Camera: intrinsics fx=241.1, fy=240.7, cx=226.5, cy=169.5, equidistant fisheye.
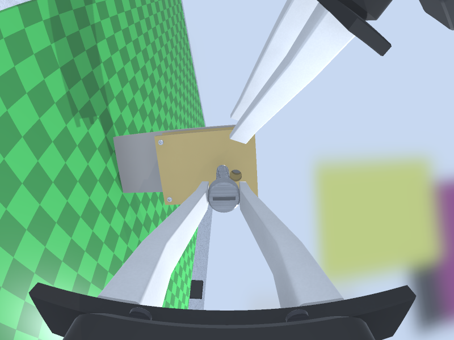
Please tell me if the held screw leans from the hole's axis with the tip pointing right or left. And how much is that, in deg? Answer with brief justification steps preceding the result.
Tip at (222,170)
50 mm back along its center line: (223,193)
If it were straight, that would be at (214,193)
The difference has a component of 9.2 px right
At about 1.65 px/mm, that's 9.2 / 1.65 = 5.6 mm
Its rear end leans asin(5.6 / 50) = 6° that way, so its tip points left
So: Left, 6°

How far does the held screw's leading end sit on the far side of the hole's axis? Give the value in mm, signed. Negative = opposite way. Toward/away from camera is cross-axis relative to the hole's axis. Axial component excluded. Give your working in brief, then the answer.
Tip at (222,170), hole at (235,175)
Gap along the axis ≈ 4.1 mm
Pushed straight in, it lands at (223,169)
Its miss has a component of 3.0 px toward the camera
Scale that way ≈ 1.16 px/mm
Offset = 3.0 / 1.16 = 2.6 mm
So: -2.6

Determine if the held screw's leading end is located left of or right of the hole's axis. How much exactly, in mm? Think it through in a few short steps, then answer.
Tip at (222,170), hole at (235,175)
Gap along the axis ≈ 4.1 mm
Pushed straight in, it lands at (223,169)
Its miss has a component of 13.8 px left
Scale that way ≈ 1.22 px/mm
Offset = 13.8 / 1.22 = 11.3 mm
So: Left, 11.3 mm

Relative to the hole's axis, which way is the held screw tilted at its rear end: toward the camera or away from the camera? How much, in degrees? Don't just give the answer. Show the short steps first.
If it were straight, the held screw would be seen about 17° from end-on
It's seen about 16° from end-on
Its rear end leans 17 - 16 = 1° toward the camera, so its tip points away from the camera
So: Toward, 1°
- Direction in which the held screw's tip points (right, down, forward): [-0.03, -0.27, 0.96]
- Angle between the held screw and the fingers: 2°
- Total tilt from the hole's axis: 7°
